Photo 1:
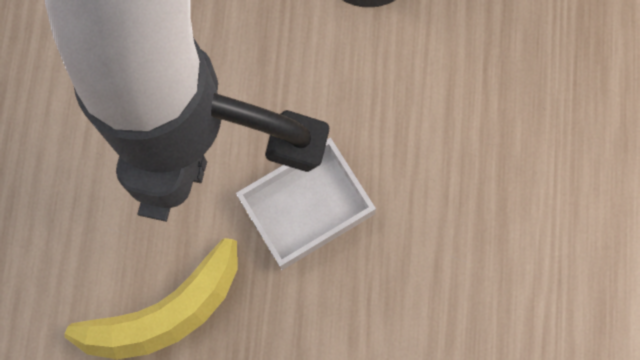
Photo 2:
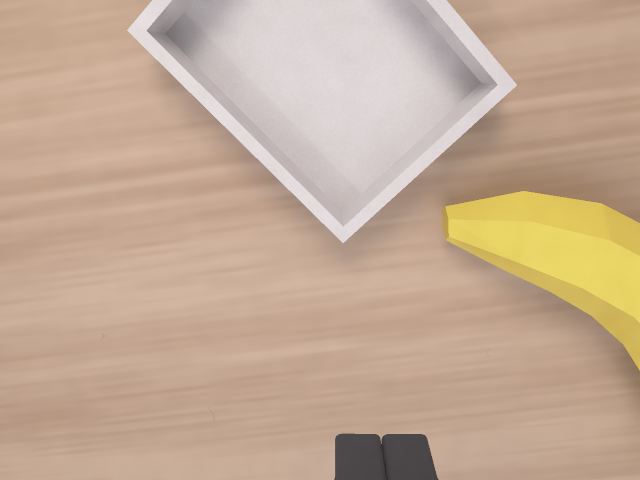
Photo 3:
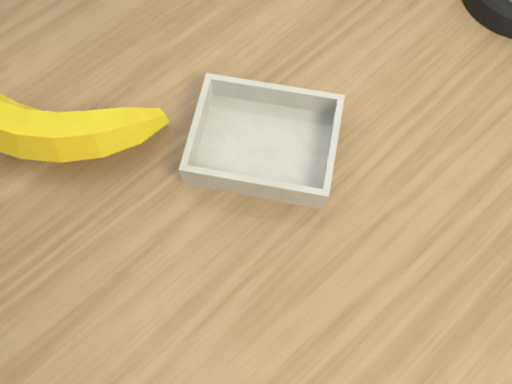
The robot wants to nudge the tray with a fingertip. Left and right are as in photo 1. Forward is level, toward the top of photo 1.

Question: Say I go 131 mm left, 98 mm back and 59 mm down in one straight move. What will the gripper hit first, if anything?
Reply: Nothing
